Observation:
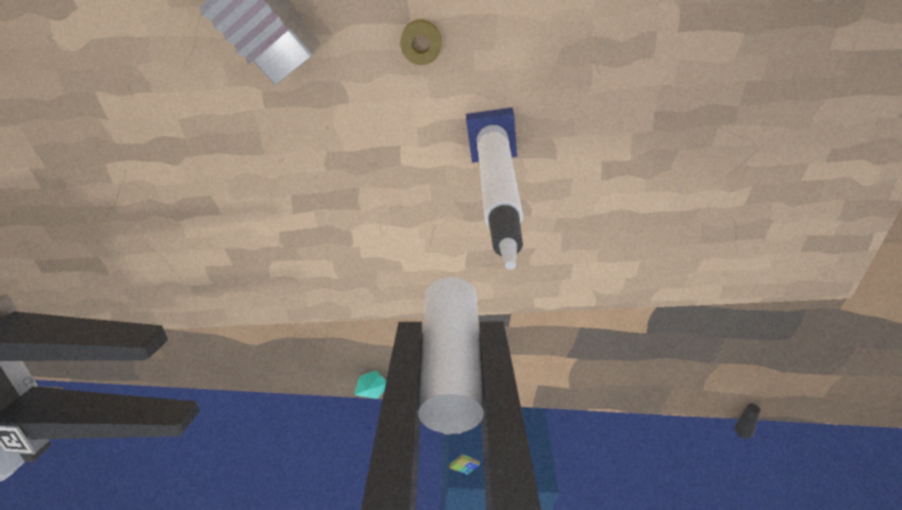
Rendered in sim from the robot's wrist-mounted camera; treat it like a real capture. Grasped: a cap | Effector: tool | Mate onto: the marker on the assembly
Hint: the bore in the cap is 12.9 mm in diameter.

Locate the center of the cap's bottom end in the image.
[451, 296]
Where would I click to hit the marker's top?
[510, 265]
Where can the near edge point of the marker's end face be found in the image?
[510, 261]
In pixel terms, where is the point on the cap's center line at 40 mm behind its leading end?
[451, 408]
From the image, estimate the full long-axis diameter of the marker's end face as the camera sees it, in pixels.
11 px
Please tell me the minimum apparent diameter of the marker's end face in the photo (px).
8 px
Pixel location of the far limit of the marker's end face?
[510, 269]
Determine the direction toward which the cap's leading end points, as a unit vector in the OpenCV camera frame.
[0.00, -0.61, 0.79]
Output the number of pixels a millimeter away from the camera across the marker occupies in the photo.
2.4
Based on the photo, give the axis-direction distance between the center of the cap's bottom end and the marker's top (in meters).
0.0173 m
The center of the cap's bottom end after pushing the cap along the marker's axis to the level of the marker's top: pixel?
[451, 260]
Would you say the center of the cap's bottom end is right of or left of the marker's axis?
Left
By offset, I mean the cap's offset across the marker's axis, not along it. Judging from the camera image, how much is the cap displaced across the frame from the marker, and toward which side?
19.4 mm toward the left
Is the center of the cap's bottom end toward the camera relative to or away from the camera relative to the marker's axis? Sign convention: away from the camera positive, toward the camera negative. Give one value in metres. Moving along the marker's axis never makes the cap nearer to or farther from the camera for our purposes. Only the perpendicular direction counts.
-0.0037
